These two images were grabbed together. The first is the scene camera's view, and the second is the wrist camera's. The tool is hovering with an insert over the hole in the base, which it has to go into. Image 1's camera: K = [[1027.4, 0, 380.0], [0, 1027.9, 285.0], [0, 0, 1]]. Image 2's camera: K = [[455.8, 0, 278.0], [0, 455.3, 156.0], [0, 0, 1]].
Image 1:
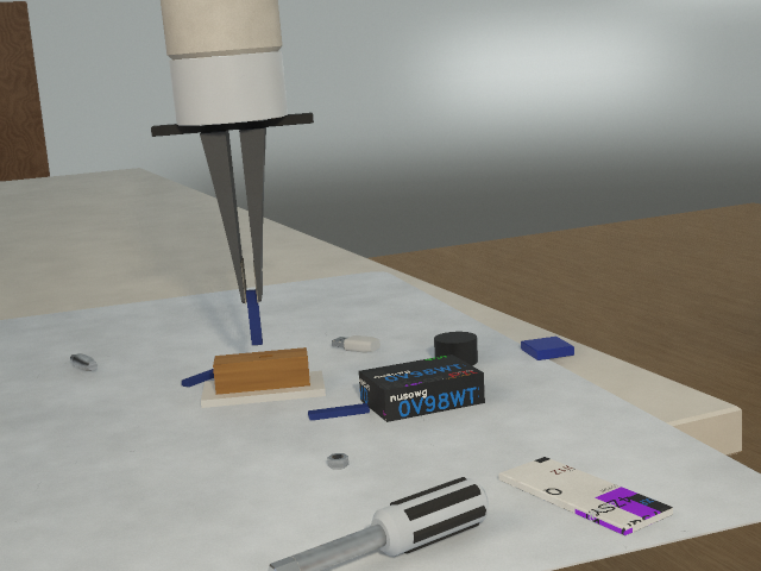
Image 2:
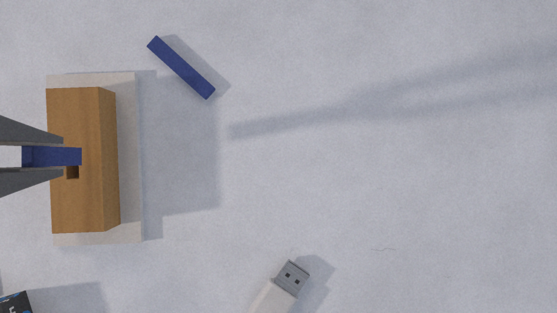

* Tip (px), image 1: (257, 344)
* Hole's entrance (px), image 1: (266, 356)
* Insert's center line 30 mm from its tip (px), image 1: (252, 299)
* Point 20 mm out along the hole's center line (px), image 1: (263, 326)
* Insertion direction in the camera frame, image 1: [0.07, 0.97, 0.21]
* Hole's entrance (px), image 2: (72, 169)
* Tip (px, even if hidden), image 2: (77, 156)
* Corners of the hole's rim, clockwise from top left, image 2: (65, 159), (78, 159), (79, 178), (66, 179)
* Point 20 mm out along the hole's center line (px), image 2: (48, 171)
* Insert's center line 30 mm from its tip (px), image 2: (37, 156)
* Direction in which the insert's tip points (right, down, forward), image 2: [0.00, 0.00, 1.00]
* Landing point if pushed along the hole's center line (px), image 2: (84, 156)
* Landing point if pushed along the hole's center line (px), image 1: (258, 354)

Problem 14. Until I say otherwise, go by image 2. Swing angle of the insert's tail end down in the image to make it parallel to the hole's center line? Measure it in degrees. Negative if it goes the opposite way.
1

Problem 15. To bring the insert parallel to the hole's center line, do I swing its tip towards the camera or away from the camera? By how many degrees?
Away, 1°

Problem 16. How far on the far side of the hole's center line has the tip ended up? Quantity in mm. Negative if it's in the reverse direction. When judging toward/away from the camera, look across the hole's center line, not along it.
-5.2

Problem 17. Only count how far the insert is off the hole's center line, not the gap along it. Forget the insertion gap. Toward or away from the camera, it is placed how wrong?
Too much toward the camera

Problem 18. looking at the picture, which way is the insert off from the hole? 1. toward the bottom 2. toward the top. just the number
2

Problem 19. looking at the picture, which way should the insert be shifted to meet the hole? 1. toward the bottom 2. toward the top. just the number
1
